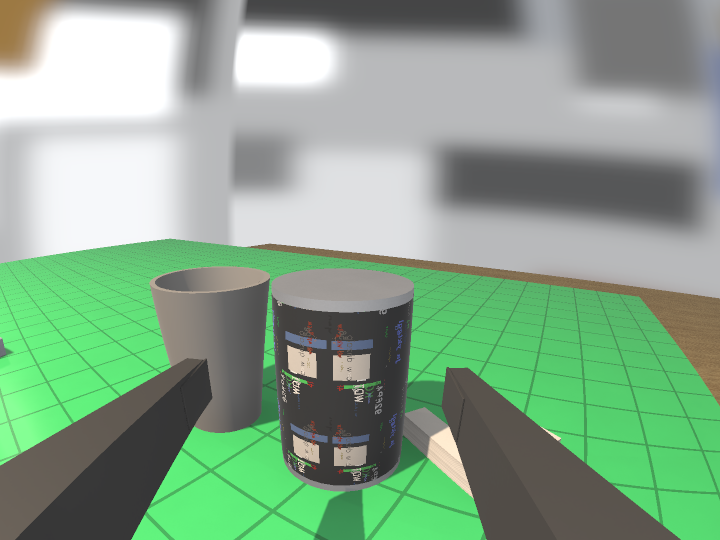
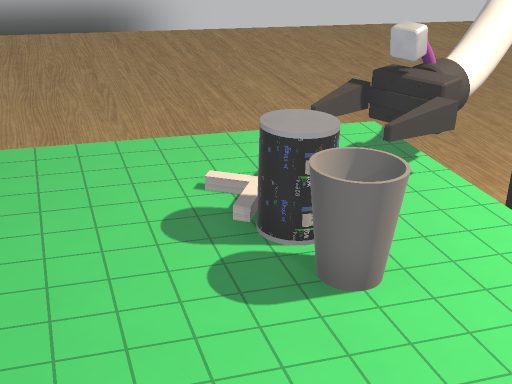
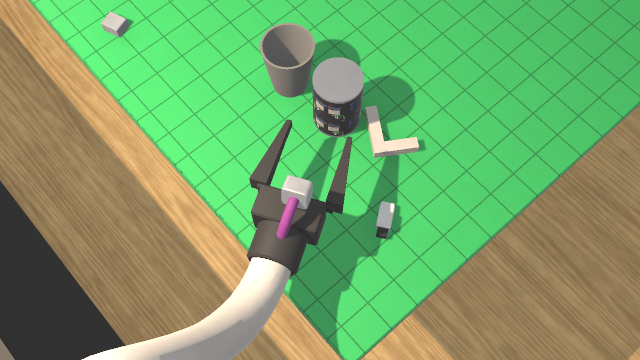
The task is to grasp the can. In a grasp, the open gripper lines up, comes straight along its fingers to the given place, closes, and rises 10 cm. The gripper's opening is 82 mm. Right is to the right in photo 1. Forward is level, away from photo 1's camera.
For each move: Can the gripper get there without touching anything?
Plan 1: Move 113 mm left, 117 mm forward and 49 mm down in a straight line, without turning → No.
